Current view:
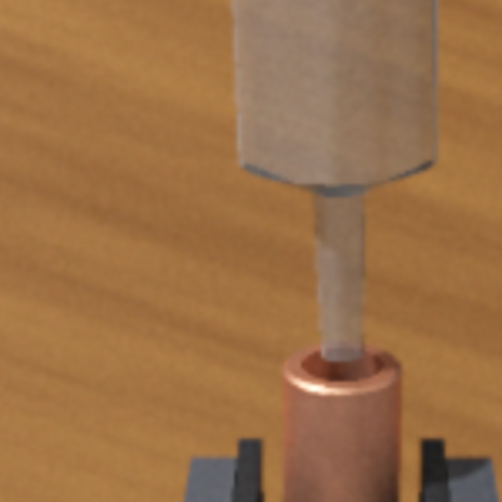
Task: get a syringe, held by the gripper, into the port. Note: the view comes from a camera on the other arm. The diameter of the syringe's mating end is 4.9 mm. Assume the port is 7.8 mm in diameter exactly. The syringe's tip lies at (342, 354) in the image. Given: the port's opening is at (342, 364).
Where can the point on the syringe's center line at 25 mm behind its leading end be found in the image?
(337, 95)
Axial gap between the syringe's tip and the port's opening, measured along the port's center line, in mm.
1.5 mm
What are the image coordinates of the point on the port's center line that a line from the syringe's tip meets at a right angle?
(342, 350)
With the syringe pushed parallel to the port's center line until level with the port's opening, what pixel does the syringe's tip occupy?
(342, 368)
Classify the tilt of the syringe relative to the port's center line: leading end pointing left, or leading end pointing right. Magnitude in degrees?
right, 1.3°
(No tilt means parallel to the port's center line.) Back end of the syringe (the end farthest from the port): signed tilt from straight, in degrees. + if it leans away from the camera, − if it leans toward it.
3.9°
